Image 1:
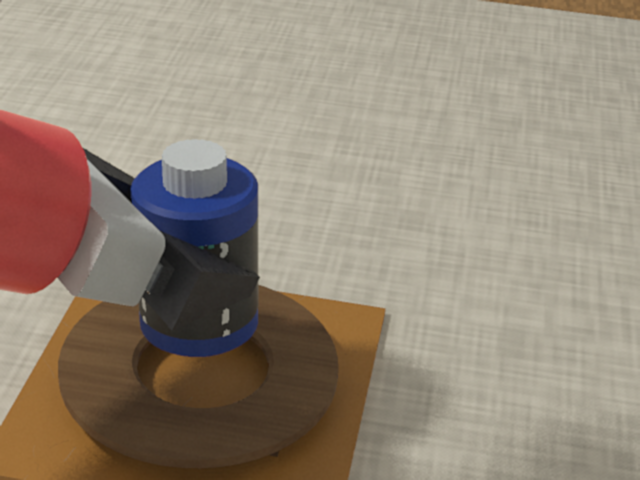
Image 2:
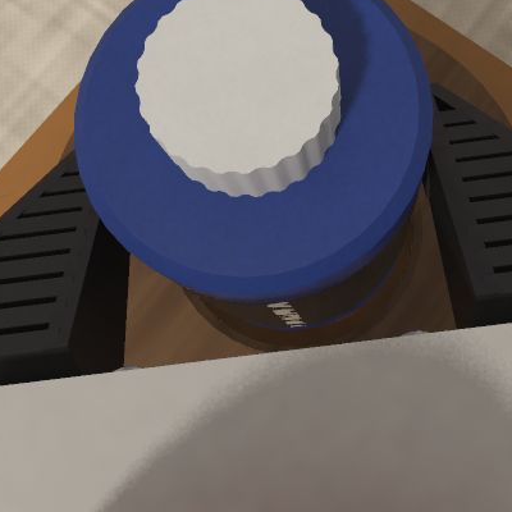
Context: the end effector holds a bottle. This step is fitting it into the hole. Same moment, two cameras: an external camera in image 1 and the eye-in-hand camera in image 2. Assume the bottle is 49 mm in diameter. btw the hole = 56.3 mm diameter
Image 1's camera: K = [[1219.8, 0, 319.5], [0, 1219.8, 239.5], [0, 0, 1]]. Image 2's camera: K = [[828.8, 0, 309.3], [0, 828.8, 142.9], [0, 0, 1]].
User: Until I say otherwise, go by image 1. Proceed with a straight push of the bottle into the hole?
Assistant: Yes. It's lined up and straight, so push it straight in.
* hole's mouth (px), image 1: (203, 359)
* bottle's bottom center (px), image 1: (199, 323)
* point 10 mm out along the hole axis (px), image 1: (203, 341)
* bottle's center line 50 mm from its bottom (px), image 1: (196, 221)
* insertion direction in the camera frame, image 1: [-0.06, 0.82, 0.57]
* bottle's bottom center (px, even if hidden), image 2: (291, 212)
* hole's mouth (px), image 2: (294, 224)
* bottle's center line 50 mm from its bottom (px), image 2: (264, 146)
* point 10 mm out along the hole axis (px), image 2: (293, 214)
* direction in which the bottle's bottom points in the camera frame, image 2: [0.06, 0.28, 0.96]
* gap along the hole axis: 20.3 mm
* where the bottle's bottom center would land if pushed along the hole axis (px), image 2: (294, 231)
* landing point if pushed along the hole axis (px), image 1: (199, 360)

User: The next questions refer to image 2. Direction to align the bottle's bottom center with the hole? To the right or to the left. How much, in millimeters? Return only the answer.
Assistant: right, 0.1 mm

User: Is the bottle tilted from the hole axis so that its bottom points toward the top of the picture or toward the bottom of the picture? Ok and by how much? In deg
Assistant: up, 1°

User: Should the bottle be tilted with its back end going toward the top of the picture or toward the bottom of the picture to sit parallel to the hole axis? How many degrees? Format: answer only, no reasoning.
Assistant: up, 1°
